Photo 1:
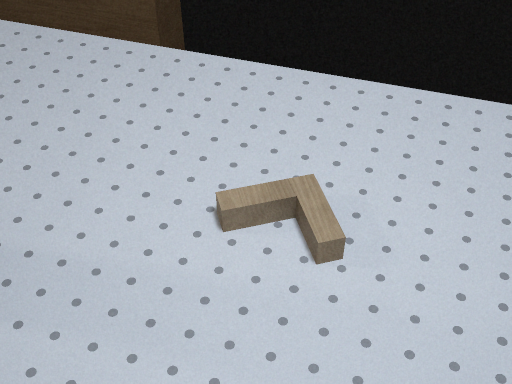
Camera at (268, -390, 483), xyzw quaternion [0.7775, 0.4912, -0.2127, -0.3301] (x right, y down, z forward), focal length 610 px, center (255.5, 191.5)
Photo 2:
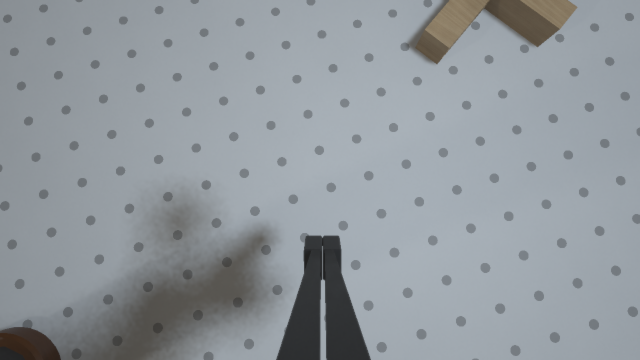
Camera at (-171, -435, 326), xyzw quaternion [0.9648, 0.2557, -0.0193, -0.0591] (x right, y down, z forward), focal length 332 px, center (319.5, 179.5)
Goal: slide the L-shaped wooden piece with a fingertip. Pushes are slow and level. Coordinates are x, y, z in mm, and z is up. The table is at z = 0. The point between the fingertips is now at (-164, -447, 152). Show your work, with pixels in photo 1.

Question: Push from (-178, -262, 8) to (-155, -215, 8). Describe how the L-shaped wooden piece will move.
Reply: Center of mass: (287, 211)
Path: (189, 216) to (237, 216)
The line of the push goes through the center of mass.
That leaves almost no lever to turn it.
Answer: It slides along with almost no turn.
